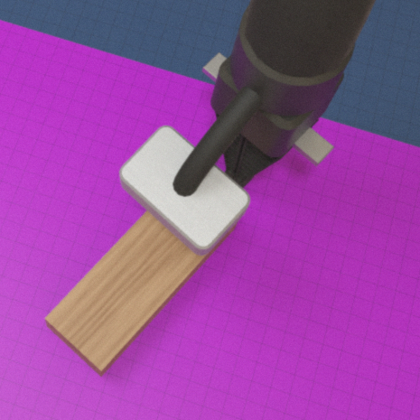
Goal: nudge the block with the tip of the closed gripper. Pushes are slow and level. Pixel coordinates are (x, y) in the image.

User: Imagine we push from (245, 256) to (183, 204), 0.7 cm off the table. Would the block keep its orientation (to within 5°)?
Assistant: No
